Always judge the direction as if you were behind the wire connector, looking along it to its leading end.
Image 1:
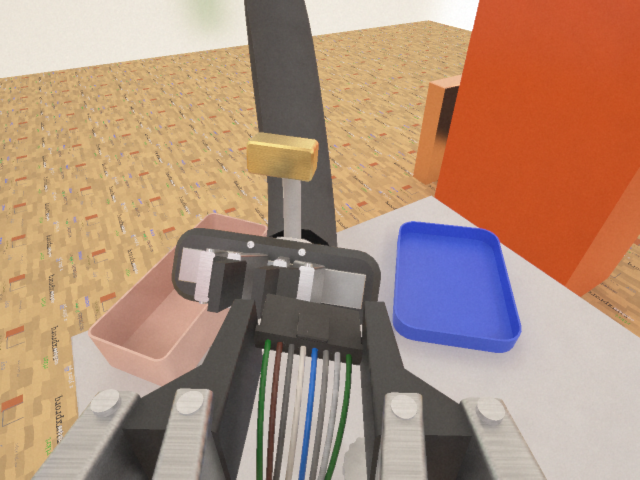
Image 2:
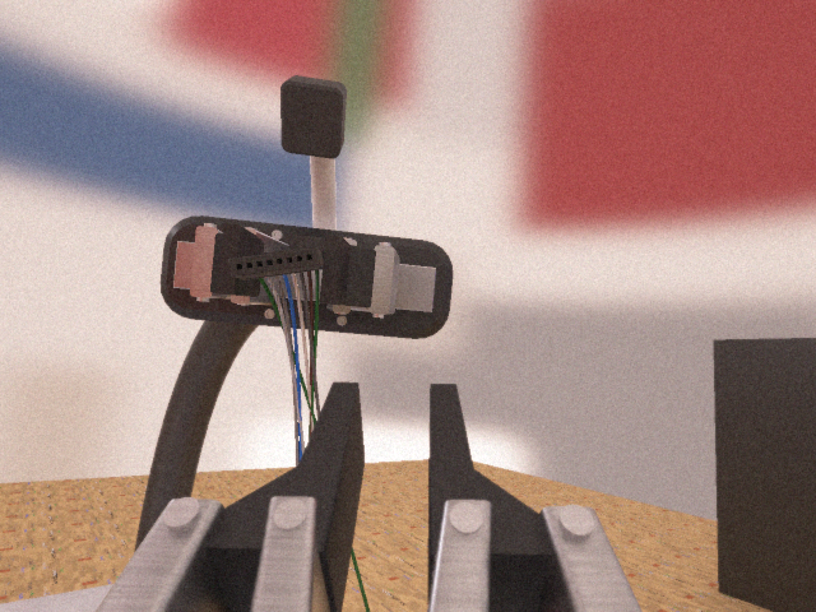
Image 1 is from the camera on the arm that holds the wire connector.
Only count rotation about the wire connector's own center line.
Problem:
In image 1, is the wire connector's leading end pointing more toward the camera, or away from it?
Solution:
away
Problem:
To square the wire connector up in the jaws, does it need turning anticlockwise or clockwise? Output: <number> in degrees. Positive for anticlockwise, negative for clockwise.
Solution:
+14
